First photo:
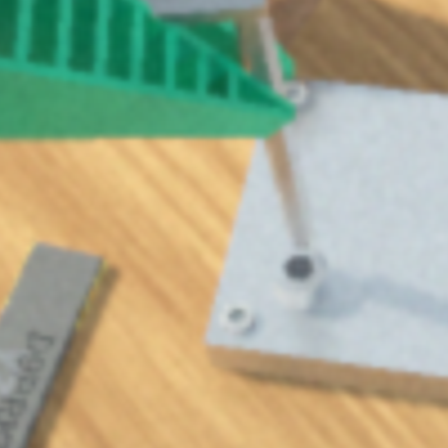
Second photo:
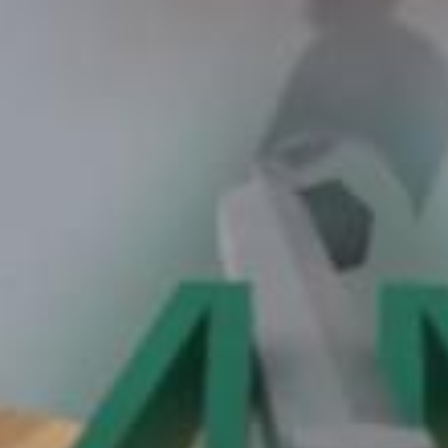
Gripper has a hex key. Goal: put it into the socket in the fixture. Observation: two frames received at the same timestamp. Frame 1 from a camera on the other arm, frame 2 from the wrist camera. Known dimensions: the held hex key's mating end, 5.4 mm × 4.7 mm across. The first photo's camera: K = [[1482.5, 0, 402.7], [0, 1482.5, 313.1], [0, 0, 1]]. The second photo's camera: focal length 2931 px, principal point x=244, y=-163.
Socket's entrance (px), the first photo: x=299, y=267
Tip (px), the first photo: x=302, y=237
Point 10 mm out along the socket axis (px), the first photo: x=294, y=240
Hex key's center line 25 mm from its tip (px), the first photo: x=286, y=170
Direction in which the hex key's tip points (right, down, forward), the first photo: [0.05, 0.42, 0.91]
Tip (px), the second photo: x=259, y=219
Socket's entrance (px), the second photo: x=325, y=229
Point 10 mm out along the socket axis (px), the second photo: x=325, y=249
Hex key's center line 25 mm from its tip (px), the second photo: x=282, y=288
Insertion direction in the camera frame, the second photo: [0.03, 0.02, 1.00]
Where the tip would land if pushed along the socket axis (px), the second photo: x=261, y=211
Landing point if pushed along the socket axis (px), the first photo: x=304, y=250
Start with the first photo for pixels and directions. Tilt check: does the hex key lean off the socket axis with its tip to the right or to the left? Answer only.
Right
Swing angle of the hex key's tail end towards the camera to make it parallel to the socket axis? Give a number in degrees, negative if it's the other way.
-4
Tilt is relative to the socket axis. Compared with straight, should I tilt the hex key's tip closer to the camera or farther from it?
Closer to the camera.
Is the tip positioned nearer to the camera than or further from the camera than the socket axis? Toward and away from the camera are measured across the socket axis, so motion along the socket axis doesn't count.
Further
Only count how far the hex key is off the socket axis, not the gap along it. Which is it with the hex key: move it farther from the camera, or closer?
Move it closer to the camera, 3.7 mm.
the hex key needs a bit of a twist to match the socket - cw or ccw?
cw
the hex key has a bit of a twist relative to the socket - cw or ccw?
ccw
